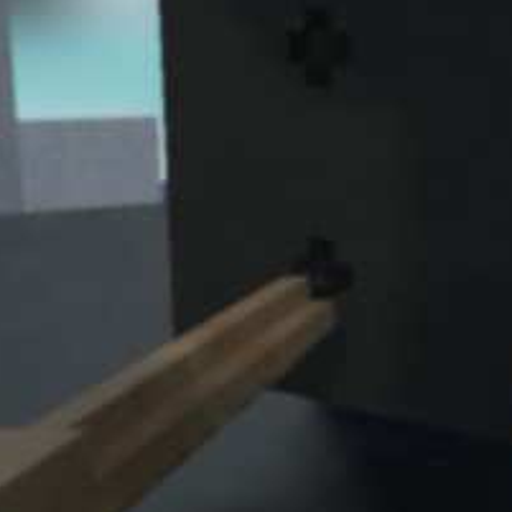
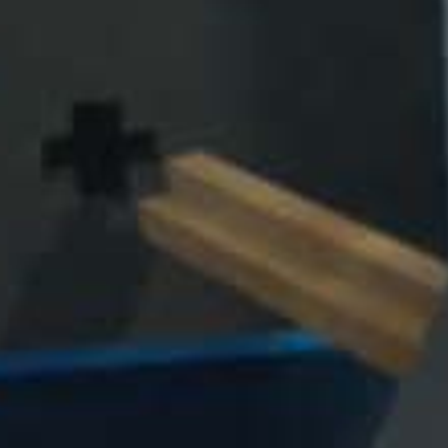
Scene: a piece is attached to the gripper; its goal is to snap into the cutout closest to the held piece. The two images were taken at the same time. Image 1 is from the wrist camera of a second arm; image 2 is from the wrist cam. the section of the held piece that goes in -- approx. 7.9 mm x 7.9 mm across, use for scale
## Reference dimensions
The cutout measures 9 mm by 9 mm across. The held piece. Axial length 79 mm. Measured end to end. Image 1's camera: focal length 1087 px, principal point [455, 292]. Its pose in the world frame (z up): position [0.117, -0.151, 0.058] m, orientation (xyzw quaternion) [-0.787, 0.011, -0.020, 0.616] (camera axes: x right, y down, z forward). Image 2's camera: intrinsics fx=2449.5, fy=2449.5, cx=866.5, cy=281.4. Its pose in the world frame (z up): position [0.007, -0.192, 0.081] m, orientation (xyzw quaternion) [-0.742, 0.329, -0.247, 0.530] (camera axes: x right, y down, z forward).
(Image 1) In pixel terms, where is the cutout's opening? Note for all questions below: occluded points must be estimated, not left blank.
[321, 276]

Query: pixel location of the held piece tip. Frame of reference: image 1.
[299, 312]

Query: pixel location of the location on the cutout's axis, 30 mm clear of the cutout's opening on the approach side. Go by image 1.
[135, 335]

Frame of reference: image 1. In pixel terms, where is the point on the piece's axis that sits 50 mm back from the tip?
[62, 484]

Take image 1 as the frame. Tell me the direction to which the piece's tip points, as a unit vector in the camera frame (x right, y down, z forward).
[0.15, -0.19, 0.97]

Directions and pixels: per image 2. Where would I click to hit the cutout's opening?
[99, 157]

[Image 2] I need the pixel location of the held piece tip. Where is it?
[189, 205]

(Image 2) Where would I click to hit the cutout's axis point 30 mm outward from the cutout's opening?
[103, 273]

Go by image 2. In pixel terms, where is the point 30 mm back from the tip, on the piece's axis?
[370, 296]

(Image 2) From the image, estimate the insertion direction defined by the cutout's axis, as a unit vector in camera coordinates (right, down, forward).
[-0.29, -0.31, 0.91]

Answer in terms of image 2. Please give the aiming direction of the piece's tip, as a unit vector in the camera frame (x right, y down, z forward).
[-0.61, -0.22, 0.76]

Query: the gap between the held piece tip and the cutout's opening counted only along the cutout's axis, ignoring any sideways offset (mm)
13 mm

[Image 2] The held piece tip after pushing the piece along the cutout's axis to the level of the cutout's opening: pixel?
[182, 161]

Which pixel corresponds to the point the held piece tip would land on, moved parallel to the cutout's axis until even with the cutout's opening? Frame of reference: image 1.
[365, 289]

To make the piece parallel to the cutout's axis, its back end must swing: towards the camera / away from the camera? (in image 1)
Away

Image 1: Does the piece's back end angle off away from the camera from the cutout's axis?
No

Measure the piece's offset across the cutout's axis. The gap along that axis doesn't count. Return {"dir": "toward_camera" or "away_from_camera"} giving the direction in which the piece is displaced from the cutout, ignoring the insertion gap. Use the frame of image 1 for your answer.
{"dir": "toward_camera"}

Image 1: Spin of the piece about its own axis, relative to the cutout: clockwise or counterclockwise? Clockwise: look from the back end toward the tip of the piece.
Counterclockwise

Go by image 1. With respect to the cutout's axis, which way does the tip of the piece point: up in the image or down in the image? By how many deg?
Up, 5.4°

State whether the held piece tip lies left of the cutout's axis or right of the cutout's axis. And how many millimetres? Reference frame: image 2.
Right, 6 mm

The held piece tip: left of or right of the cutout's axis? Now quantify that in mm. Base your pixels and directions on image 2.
Right, 6 mm
